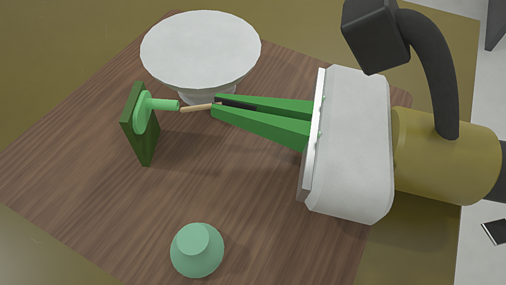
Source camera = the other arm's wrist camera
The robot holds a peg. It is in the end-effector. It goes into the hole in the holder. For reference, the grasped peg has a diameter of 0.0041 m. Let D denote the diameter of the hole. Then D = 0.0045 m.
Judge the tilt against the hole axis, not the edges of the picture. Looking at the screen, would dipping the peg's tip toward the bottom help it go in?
No
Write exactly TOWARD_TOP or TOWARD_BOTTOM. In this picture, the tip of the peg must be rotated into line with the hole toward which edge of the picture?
TOWARD_TOP
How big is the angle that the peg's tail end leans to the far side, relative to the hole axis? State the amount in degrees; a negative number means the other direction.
1
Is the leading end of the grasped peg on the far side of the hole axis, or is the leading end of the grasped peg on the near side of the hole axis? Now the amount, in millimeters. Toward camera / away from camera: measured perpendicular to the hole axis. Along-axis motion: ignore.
Unclear from this view: probably between 3 mm to the near side and 9 mm to the far side. A closer look or another angle would help.
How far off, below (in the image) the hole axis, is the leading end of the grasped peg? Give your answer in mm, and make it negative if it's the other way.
3
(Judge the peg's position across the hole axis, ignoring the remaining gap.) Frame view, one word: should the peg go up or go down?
up
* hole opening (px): (177,105)
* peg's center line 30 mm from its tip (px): (218,104)
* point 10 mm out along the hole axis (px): (190,106)
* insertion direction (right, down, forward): [-1.00, -0.07, 0.02]
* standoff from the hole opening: 2 mm
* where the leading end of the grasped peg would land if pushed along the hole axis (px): (177,110)
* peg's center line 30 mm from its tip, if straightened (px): (218,113)
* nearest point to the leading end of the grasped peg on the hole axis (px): (179,105)
